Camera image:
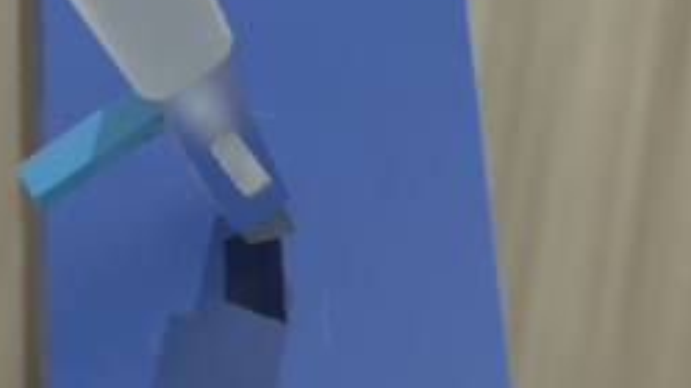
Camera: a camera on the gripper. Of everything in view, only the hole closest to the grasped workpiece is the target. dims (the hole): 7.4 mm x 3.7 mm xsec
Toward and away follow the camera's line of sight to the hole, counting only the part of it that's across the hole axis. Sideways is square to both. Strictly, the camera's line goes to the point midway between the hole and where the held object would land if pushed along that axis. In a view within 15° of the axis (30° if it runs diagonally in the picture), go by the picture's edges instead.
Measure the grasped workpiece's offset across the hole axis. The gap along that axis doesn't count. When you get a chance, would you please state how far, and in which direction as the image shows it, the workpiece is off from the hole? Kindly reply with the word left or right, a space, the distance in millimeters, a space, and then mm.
left 1 mm

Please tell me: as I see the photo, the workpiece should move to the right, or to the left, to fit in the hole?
To the right

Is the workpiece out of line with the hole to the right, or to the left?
left

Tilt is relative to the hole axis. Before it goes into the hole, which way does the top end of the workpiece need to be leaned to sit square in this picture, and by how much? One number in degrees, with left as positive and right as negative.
-19°

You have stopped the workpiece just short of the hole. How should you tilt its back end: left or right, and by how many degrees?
Right, 19°

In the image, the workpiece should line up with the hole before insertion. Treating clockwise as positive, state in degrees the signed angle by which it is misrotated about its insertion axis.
-29°

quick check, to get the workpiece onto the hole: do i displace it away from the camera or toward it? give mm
toward the camera, 3 mm

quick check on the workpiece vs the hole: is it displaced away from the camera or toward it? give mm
away from the camera, 3 mm

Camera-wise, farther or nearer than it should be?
Farther
